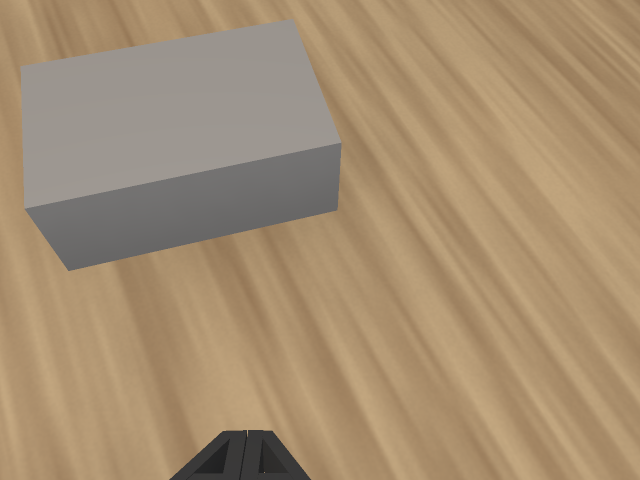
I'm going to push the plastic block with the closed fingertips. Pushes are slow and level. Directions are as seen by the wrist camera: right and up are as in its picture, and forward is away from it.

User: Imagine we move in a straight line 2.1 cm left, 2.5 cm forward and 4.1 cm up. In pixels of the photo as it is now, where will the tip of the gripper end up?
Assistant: (155, 196)

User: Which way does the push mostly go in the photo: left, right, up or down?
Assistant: up

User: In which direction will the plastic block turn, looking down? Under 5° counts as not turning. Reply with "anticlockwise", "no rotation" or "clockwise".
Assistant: clockwise

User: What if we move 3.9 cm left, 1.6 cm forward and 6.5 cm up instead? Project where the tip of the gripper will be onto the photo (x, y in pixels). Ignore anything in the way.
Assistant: (44, 63)

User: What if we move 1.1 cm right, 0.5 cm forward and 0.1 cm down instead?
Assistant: (321, 441)
